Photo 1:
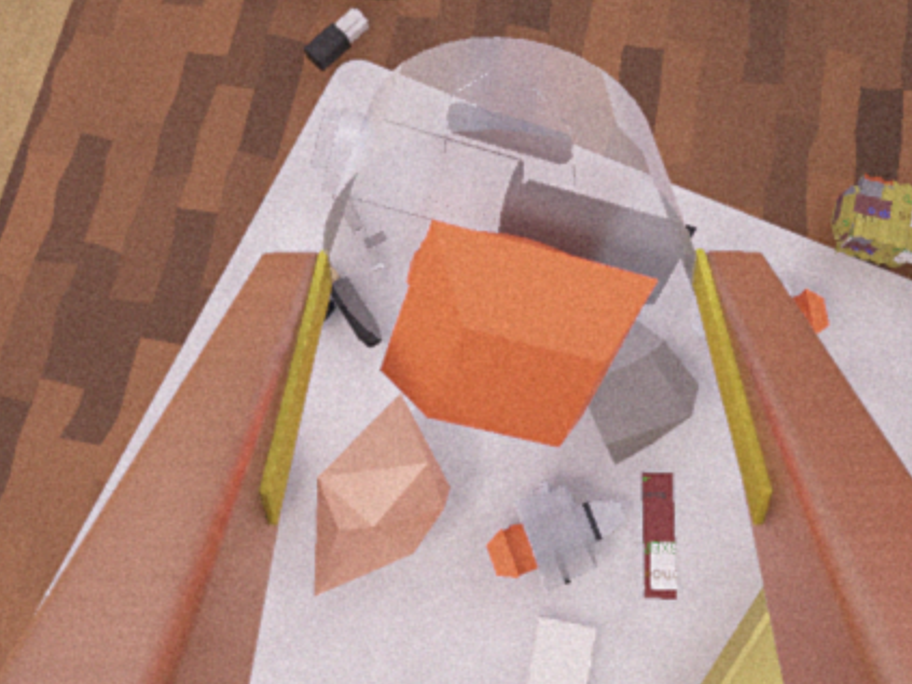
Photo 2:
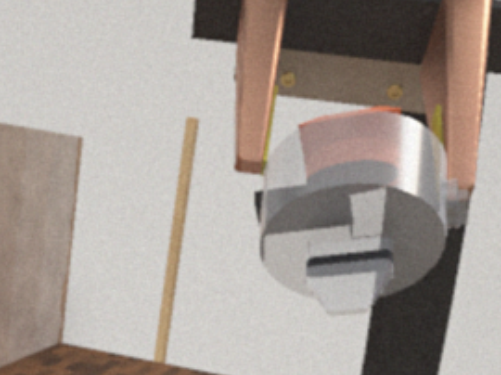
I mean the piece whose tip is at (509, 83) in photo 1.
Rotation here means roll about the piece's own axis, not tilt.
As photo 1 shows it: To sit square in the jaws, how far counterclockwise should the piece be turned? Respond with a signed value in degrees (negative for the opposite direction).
19
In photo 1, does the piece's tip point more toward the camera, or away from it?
away
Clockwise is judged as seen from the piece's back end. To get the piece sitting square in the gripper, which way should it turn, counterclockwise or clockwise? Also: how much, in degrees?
counterclockwise, 19°
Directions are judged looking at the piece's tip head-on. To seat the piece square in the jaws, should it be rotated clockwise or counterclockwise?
clockwise
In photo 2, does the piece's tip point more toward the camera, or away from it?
toward
